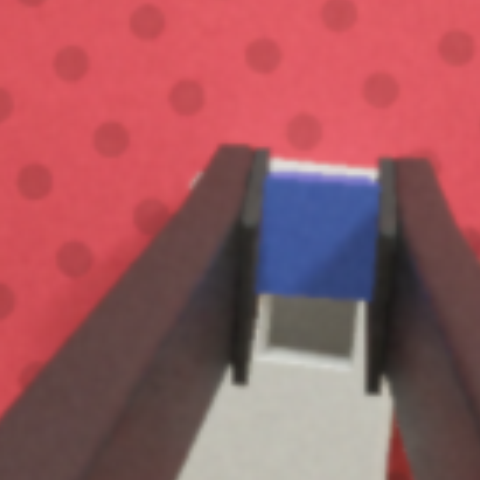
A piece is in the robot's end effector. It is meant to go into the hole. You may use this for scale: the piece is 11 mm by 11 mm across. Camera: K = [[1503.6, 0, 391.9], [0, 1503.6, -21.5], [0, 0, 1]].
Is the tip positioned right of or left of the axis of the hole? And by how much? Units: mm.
right, 3.4 mm
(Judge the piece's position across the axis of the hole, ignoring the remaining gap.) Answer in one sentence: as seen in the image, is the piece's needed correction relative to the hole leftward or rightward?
Its needed correction is leftward.
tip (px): (319, 219)
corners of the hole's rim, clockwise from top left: (267, 260), (361, 271), (350, 367), (256, 356)
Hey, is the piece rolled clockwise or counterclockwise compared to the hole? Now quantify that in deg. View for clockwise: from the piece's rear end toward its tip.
counterclockwise, 2°
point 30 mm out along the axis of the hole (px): (283, 344)
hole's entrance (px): (308, 314)
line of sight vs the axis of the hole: 8°
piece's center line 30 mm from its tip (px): (318, 237)
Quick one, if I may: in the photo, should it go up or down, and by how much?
Down, 13.5 mm
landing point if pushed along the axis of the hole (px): (334, 210)
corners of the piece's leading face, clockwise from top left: (276, 169), (369, 176), (362, 270), (269, 263)
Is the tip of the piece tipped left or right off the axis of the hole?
left
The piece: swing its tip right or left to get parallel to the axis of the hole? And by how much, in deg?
right, 5°
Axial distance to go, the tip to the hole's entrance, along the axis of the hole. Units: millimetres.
Can't tell exactly when looking along the axis: about 4 to 26 mm. A look from the side would settle it.
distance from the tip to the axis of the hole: 13.9 mm
